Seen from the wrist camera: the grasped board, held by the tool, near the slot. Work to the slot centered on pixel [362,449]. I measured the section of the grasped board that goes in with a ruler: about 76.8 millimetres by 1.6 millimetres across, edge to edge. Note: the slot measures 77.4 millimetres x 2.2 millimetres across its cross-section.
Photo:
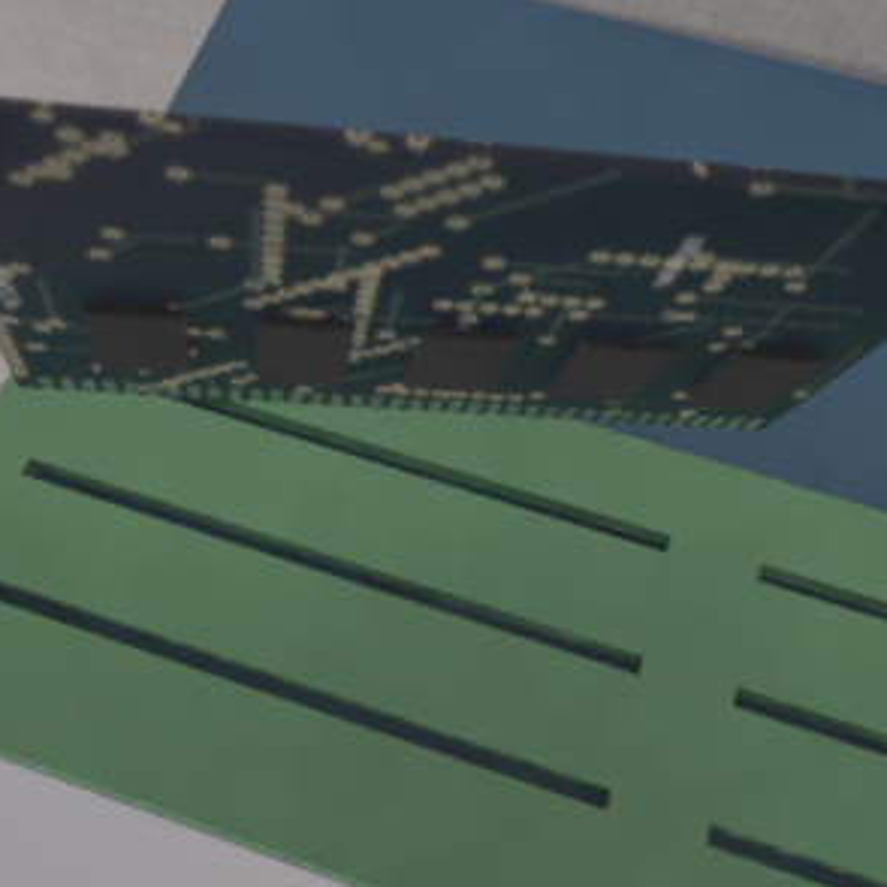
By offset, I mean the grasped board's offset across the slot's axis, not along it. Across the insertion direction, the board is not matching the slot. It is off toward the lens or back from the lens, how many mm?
Toward the lens, 5 mm.
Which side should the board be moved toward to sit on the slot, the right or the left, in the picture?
left
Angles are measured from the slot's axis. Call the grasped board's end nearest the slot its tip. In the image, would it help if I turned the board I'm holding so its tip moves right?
Yes
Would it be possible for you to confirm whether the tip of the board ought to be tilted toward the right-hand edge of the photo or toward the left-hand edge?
It ought to be tilted toward the right-hand edge.
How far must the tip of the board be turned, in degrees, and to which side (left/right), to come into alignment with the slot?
9 degrees, right
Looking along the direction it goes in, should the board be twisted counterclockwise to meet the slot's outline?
No.
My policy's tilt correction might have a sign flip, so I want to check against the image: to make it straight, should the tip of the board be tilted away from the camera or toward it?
The tip should be tilted toward the camera.
